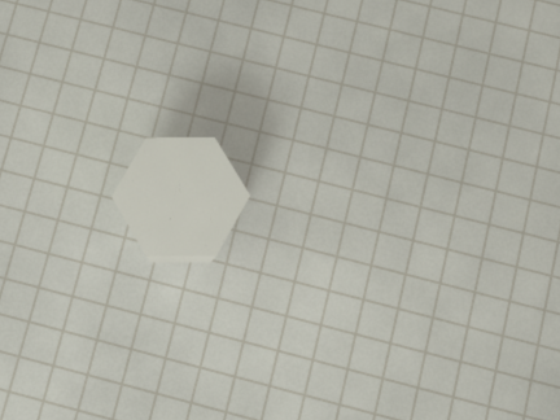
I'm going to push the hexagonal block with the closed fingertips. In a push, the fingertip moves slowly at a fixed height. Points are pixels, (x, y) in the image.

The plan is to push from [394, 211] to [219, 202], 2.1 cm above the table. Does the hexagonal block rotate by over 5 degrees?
No
